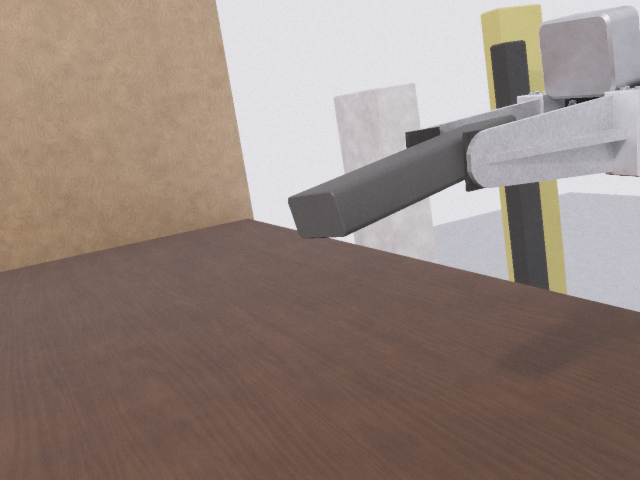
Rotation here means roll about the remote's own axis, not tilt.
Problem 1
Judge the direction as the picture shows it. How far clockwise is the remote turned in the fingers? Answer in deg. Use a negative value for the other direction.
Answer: -8
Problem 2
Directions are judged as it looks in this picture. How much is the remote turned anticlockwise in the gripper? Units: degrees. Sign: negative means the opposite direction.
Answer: 8
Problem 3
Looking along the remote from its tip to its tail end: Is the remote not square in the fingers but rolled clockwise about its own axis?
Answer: no
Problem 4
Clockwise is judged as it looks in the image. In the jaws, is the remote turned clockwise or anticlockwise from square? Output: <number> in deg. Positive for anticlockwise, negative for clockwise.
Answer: 8
